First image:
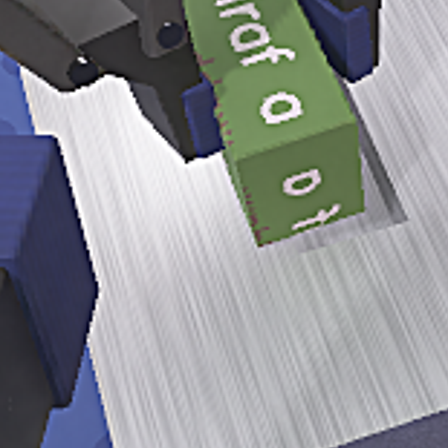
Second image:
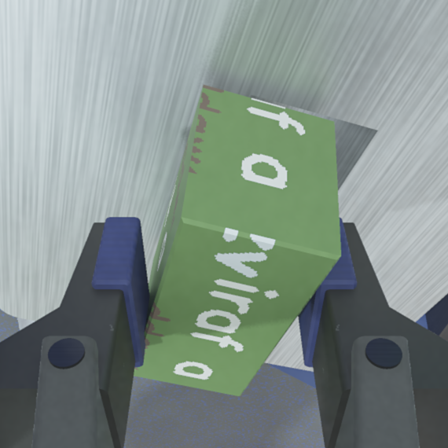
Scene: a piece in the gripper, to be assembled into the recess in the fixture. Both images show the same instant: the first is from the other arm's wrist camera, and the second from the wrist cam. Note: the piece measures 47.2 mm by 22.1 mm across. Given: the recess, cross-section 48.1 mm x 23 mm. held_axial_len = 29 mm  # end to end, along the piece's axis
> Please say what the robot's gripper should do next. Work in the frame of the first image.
Swing the piece's rear end 2 degrees to the right, pivoting on its leading end. Shift the piece 8 mm to the right. Then push it straight in.

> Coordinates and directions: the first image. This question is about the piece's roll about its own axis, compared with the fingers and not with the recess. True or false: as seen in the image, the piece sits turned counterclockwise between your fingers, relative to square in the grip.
False

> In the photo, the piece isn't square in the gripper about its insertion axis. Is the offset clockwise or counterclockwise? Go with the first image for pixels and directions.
Clockwise

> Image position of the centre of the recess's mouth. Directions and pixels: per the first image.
[315, 146]

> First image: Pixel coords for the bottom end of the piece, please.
[273, 141]

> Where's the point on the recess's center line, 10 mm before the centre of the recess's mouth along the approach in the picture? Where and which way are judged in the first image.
[313, 115]

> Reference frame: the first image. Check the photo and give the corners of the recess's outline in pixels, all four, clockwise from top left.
[230, 78], [331, 50], [409, 220], [298, 254]

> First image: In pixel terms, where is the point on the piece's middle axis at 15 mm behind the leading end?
[264, 94]

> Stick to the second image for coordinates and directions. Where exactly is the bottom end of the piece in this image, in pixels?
[230, 199]

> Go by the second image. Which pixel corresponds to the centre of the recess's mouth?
[266, 205]

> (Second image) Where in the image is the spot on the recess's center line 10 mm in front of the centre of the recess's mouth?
[266, 244]

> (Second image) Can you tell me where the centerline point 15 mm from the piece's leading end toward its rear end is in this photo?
[223, 260]

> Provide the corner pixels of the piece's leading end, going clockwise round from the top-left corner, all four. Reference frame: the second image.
[205, 85], [330, 121], [247, 278], [155, 257]

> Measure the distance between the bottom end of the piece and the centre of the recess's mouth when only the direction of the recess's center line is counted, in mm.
3 mm

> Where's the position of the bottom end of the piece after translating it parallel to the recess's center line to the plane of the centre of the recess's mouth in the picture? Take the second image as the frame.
[230, 189]

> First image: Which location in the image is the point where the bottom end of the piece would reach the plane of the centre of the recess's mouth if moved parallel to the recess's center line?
[274, 149]

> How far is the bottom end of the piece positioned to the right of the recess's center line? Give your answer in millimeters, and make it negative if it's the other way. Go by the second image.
-7
